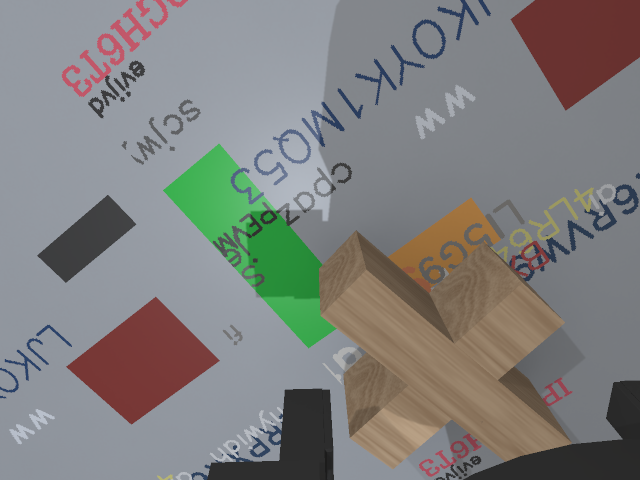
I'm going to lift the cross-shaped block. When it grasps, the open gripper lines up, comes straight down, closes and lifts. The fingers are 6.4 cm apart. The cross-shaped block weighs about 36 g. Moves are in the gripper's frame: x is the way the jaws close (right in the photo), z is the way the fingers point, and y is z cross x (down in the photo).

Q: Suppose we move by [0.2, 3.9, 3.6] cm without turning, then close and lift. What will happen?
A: A finger catches its edge, and pushes it aside.

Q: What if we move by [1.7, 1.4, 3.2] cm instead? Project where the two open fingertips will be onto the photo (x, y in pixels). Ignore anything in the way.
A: [383, 375] and [597, 370]

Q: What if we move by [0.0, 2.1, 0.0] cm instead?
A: [331, 477] and [594, 470]
